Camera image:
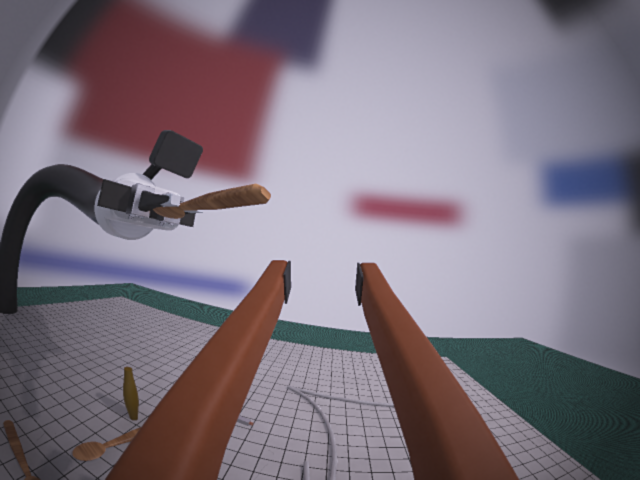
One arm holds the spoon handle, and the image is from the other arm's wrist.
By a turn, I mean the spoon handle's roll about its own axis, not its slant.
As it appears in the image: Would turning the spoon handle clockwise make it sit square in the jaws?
no

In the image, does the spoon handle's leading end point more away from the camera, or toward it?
toward

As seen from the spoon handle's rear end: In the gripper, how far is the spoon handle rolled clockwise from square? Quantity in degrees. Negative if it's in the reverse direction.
-18
